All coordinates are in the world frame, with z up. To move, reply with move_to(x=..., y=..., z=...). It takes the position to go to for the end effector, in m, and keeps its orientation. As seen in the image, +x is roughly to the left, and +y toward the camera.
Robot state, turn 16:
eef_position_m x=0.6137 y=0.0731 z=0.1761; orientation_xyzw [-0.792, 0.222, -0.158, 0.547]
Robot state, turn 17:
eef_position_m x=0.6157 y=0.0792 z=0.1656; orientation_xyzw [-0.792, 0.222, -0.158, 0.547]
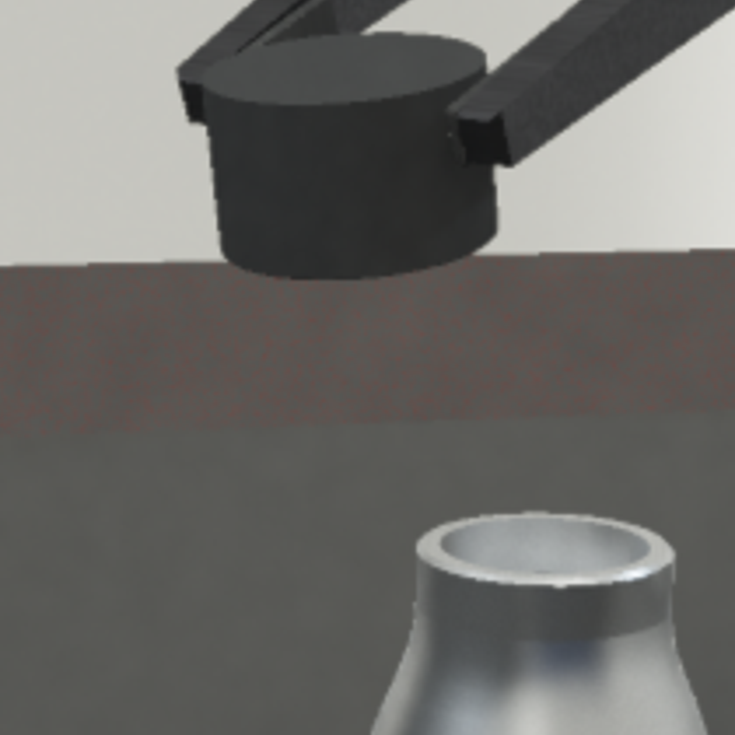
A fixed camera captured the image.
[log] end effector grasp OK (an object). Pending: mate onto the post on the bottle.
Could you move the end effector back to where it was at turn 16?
move_to(x=0.6137, y=0.0731, z=0.1761)
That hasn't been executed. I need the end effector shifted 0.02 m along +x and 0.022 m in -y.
move_to(x=0.6357, y=0.0572, z=0.1656)
